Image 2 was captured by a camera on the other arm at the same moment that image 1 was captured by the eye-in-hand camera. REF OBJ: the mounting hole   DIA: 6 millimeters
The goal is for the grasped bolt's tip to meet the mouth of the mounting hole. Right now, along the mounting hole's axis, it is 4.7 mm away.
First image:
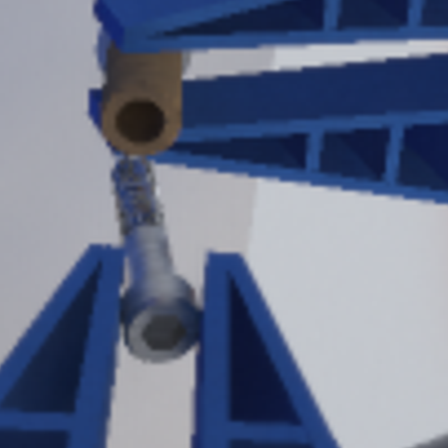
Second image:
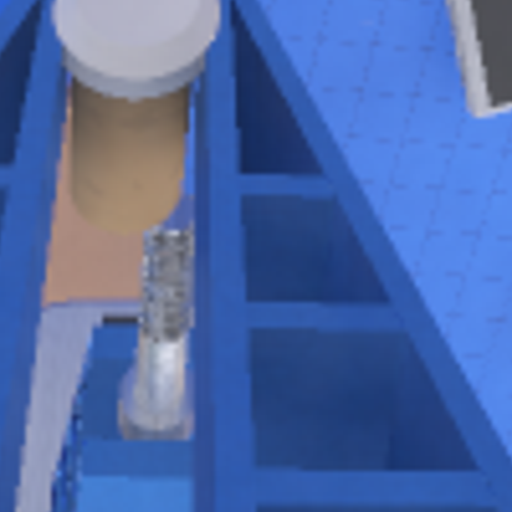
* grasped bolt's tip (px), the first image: (131, 172)
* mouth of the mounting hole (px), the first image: (140, 121)
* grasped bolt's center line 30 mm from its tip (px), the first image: (161, 323)
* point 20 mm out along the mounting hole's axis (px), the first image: (136, 205)
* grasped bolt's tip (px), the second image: (173, 210)
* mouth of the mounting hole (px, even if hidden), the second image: (125, 184)
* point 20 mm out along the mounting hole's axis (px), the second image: (118, 303)
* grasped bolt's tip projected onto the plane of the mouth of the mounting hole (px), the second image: (176, 180)
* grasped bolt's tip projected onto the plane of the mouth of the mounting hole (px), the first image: (133, 153)

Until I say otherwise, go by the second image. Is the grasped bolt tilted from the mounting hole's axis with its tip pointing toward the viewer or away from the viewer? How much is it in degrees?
away, 7 degrees

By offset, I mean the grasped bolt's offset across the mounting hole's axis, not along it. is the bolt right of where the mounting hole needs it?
yes

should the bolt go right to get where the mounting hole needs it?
no

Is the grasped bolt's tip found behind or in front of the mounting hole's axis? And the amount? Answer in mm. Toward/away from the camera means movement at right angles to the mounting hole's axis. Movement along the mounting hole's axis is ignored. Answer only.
behind, 1 mm

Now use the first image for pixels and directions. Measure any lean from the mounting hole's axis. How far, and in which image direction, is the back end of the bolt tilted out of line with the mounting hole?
7° to the right

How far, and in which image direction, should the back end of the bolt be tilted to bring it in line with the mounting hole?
7° to the left
